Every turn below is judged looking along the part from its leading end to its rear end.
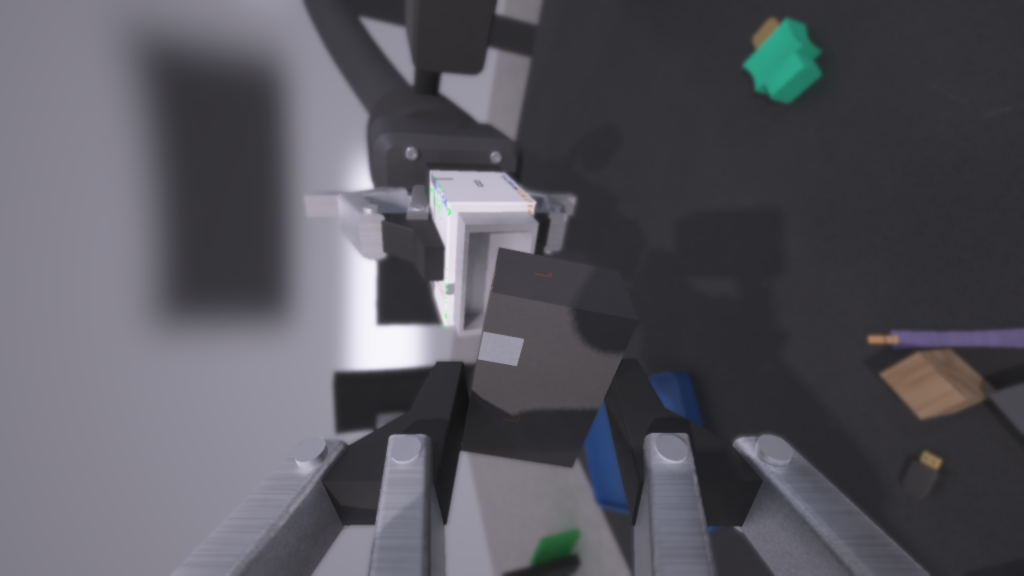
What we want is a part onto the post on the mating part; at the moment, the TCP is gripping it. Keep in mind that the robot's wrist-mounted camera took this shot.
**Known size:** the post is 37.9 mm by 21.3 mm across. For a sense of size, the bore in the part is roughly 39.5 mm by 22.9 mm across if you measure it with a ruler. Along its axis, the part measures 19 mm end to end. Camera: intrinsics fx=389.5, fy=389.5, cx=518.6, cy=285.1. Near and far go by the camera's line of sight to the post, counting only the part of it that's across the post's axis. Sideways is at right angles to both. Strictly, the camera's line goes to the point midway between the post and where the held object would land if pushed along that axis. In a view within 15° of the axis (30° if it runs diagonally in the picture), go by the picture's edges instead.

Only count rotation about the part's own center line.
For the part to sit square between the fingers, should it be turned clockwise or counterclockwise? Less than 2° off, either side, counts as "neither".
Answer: clockwise
